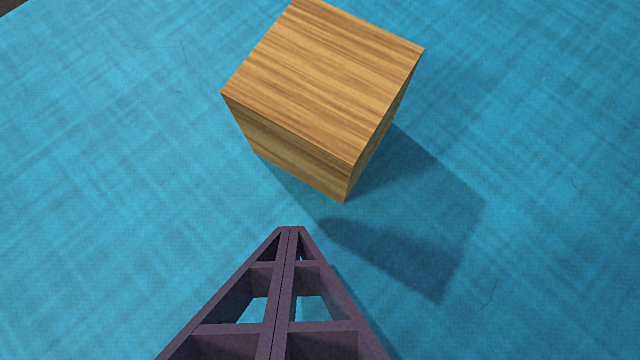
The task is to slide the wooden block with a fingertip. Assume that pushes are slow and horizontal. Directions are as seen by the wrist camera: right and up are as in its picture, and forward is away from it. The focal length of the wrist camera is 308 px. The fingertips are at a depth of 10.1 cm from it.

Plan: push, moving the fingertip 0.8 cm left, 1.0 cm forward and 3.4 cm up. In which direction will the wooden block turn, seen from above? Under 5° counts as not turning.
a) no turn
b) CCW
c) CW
c

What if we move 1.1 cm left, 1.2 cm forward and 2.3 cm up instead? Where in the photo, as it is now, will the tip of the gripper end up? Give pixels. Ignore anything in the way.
(264, 169)

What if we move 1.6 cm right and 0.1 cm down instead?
(339, 243)
